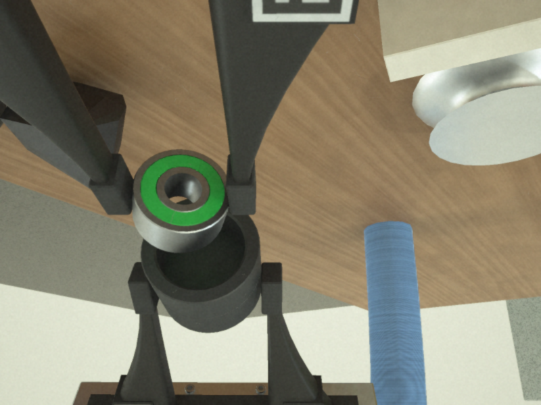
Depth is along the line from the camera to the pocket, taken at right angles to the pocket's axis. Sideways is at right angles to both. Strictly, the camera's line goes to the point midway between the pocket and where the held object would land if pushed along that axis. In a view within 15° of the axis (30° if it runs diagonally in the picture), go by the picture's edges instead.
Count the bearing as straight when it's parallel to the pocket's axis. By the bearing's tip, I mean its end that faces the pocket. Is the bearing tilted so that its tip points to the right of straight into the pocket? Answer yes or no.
no

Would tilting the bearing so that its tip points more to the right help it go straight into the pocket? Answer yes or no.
yes

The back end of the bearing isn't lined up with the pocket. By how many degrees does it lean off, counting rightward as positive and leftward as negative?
+13°

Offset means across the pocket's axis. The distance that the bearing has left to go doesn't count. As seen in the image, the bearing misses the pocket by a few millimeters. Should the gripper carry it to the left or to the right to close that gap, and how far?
To the right, 2.9 mm

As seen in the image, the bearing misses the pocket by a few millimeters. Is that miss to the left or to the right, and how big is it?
To the left, 2.9 mm

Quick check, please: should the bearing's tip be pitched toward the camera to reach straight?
Yes

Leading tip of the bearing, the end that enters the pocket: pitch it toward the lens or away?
Toward the lens

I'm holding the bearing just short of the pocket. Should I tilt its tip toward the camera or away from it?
Toward the camera.

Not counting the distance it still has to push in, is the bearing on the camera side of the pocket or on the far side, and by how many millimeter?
On the far side, 7.3 mm.

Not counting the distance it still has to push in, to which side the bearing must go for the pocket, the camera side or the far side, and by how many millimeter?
To the camera side, 7.3 mm.

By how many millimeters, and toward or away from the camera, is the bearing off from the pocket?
7.3 mm away from the camera.
